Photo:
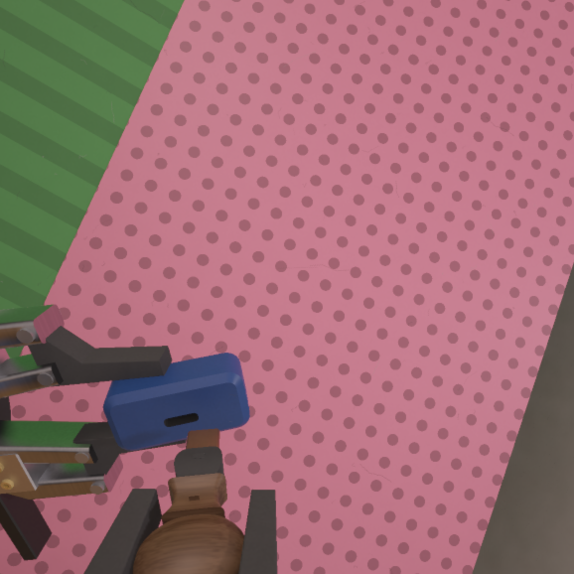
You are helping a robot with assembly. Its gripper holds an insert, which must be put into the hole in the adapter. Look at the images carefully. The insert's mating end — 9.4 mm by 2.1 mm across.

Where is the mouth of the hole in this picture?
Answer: (181, 420)

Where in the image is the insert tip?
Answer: (204, 432)

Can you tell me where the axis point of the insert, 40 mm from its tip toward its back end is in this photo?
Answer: (192, 548)

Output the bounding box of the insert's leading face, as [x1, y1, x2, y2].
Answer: [188, 428, 219, 435]

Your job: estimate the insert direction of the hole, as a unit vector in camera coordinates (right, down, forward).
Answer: [-0.22, -0.44, 0.87]

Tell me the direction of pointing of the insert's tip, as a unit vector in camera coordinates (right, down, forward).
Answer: [-0.16, -0.47, 0.87]

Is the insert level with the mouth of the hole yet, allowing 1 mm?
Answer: no

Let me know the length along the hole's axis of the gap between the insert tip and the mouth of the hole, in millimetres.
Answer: 8.9 mm

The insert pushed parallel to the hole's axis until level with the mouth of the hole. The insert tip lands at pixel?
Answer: (204, 415)

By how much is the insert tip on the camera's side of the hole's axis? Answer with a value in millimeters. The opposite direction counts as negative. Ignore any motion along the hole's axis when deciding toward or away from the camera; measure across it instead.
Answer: 1.9

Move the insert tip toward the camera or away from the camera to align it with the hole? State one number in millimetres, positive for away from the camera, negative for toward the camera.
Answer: 1.9

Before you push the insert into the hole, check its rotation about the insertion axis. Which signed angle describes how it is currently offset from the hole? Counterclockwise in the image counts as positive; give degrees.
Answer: -7°

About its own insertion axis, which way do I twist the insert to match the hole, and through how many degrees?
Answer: Counterclockwise, through 7 degrees.

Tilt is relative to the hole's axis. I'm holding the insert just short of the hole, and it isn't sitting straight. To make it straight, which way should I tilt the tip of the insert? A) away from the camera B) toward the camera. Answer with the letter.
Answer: A

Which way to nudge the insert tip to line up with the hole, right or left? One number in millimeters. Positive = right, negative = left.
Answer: -6.9

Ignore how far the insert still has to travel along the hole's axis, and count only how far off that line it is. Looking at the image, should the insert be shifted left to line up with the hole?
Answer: Yes

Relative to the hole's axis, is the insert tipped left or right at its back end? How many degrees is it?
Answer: left, 3°

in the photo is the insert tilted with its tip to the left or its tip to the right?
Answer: right

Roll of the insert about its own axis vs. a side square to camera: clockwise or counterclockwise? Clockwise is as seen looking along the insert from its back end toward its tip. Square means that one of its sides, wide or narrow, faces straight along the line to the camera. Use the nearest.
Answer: counterclockwise
